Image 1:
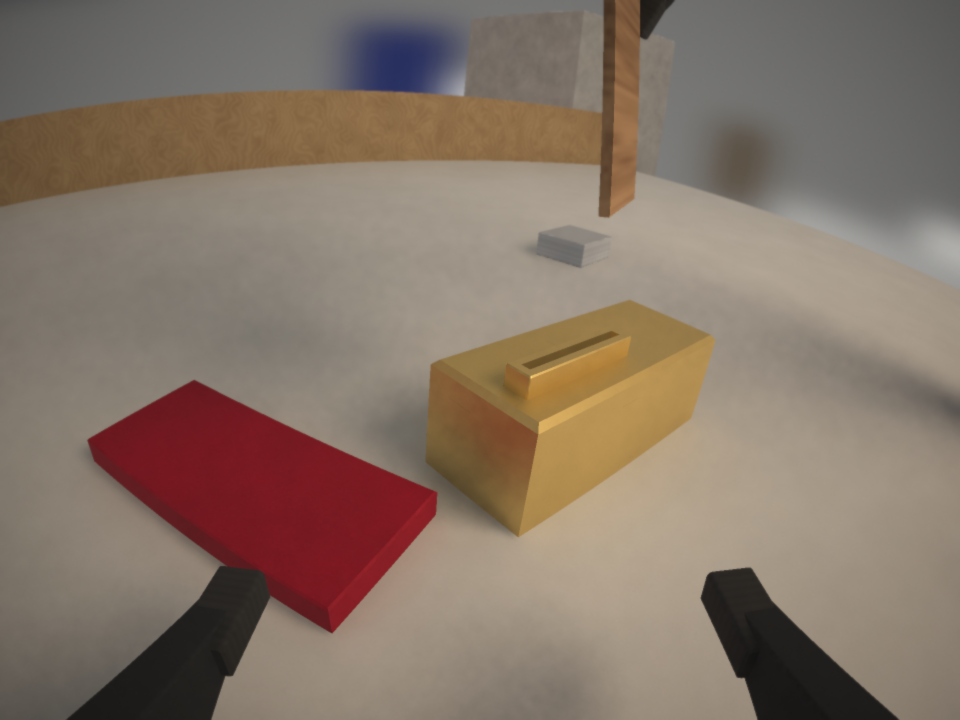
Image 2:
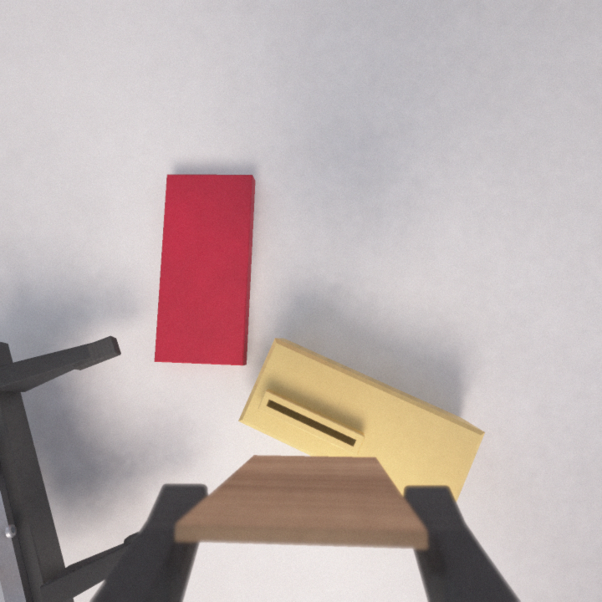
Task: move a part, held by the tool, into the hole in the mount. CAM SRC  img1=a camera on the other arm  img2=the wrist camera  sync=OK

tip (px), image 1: (618, 206)
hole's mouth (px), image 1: (575, 348)
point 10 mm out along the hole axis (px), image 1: (581, 314)
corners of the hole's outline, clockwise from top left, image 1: (521, 364), (611, 330), (619, 334), (530, 369)
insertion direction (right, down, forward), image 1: [-0.09, 0.88, 0.46]
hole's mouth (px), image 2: (310, 422)
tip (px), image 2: (314, 460)
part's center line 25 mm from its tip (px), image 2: (311, 475)
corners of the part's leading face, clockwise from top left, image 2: (253, 454), (375, 457), (376, 465), (253, 463)
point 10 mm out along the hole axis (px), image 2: (309, 427)
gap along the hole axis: 39.7 mm
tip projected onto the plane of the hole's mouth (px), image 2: (318, 433)
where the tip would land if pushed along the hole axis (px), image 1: (592, 347)

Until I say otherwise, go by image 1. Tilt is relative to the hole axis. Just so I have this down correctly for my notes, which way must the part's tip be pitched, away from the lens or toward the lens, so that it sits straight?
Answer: Away

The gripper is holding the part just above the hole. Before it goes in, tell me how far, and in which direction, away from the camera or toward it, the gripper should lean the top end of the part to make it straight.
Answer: 2 degrees, toward the camera

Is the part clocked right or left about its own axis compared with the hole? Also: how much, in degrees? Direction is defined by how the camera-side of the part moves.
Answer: 24° right

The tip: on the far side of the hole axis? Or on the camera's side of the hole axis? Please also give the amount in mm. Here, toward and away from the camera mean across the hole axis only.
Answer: 2.7 mm to the far side

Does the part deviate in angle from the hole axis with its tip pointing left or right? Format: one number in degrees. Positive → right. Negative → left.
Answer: 6

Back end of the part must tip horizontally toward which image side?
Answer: Right
